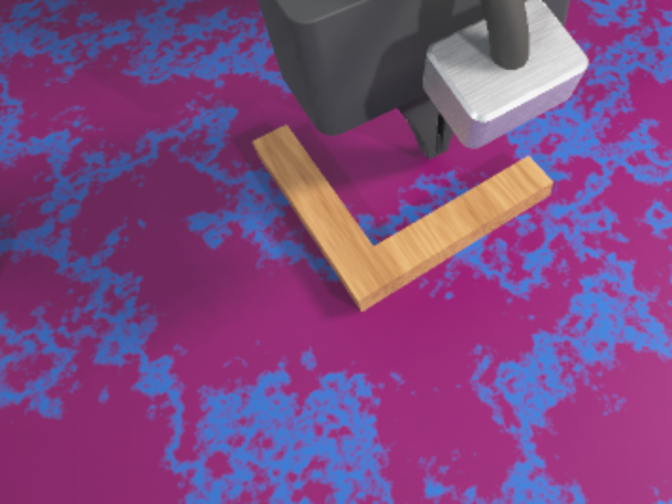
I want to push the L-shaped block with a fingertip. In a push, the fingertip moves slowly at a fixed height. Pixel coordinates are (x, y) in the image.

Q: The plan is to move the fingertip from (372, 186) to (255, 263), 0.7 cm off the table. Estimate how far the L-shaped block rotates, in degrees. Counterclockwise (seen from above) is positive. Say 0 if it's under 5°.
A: 19
